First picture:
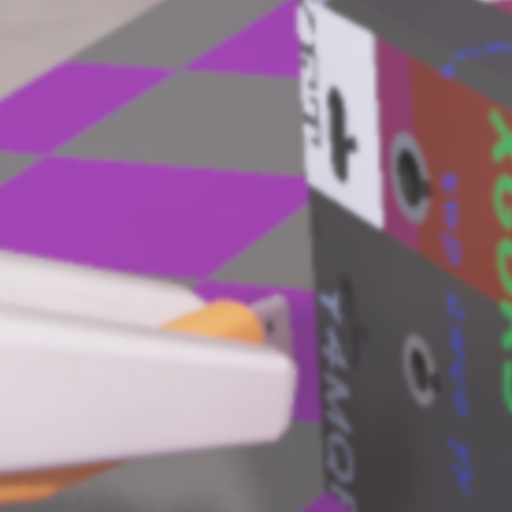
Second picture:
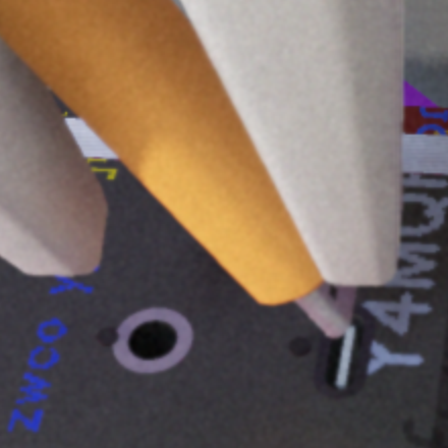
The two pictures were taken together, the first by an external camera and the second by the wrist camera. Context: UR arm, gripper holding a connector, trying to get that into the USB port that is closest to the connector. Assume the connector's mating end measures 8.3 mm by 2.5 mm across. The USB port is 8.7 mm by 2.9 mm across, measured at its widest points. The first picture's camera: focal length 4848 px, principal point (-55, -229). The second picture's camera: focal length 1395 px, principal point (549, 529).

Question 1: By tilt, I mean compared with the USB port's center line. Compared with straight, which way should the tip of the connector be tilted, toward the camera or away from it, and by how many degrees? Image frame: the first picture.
Toward the camera, 23°
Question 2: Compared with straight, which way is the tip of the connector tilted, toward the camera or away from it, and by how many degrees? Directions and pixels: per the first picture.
Away from the camera, 23°
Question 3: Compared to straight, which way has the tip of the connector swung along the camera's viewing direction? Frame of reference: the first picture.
Away from the camera
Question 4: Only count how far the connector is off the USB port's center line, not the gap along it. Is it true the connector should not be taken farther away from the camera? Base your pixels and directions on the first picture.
Yes
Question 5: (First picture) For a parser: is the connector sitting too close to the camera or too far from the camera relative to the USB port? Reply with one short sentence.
It is too far from the camera.
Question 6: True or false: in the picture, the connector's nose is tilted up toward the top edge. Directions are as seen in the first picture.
True
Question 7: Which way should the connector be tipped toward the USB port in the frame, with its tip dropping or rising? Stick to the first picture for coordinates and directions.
dropping
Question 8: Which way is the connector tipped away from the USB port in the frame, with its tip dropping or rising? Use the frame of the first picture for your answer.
rising
